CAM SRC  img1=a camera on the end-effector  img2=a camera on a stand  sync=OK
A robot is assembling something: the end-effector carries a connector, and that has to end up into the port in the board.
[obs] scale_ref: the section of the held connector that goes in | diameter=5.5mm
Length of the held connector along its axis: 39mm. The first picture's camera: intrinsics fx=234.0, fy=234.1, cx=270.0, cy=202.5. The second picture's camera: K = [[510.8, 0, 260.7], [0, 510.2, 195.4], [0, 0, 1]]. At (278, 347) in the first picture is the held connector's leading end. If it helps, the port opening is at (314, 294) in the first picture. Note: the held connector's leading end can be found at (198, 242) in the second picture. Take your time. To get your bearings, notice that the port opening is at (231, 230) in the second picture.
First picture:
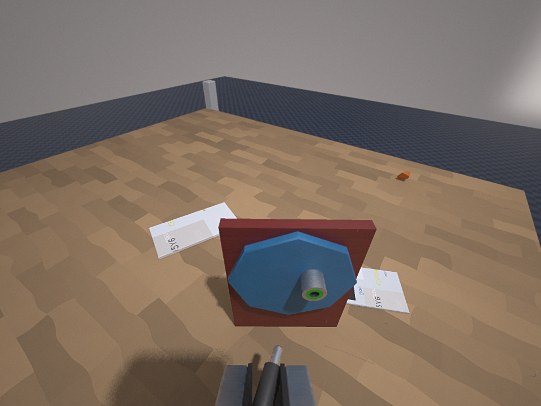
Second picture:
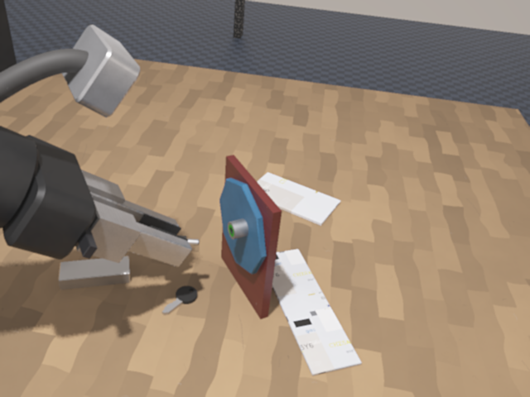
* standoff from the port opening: 19.8 mm
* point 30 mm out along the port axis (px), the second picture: (196, 239)
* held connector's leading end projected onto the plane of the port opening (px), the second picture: (220, 237)
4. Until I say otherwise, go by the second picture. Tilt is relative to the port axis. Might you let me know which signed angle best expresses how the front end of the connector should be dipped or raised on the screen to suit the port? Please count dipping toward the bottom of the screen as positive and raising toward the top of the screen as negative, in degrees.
-17°
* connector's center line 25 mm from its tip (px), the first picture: (265, 398)
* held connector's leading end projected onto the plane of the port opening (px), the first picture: (278, 313)
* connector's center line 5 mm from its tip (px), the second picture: (192, 242)
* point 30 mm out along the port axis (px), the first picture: (323, 351)
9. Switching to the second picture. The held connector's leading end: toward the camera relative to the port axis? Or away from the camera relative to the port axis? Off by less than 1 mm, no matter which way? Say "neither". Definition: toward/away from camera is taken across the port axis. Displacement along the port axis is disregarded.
away
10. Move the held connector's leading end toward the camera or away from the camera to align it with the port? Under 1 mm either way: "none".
toward
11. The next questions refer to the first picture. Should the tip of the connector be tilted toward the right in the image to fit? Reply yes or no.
no
